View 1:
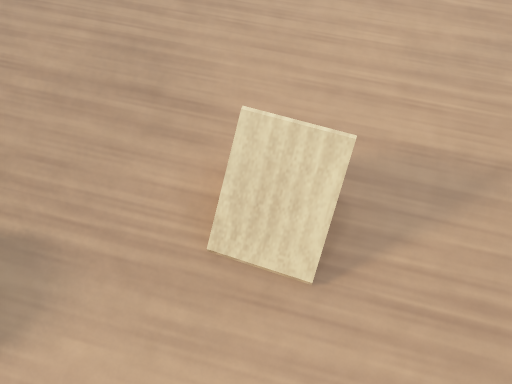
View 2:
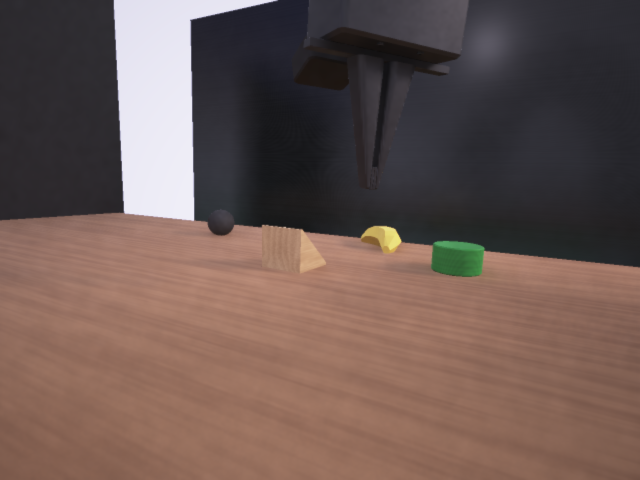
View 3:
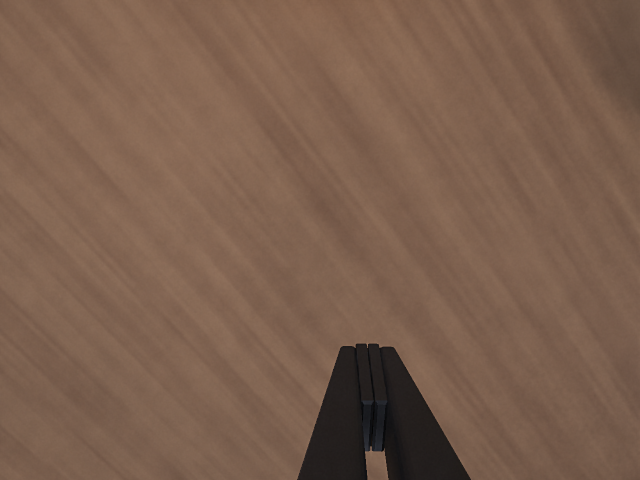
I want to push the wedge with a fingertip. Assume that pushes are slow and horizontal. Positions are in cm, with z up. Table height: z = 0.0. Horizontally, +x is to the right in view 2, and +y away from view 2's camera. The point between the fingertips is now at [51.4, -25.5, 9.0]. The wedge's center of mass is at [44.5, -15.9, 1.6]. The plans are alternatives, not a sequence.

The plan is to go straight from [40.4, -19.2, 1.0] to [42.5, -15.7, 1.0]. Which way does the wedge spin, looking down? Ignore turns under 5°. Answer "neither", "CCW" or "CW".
CW

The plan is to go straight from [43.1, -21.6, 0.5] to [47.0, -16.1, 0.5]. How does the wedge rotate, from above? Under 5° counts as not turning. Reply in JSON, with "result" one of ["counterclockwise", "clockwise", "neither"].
{"result": "counterclockwise"}

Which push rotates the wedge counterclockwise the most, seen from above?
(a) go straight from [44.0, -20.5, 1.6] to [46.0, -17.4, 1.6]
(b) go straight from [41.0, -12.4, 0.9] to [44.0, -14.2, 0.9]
(a)

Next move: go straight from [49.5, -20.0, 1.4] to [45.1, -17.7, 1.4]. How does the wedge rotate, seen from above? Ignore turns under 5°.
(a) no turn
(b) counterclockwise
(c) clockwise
c

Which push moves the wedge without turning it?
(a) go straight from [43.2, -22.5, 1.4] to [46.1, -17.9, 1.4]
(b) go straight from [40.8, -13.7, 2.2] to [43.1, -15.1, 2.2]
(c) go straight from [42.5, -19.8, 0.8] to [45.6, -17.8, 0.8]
(b)

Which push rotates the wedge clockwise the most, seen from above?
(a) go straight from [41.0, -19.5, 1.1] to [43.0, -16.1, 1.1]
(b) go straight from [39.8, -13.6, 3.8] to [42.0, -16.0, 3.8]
(a)
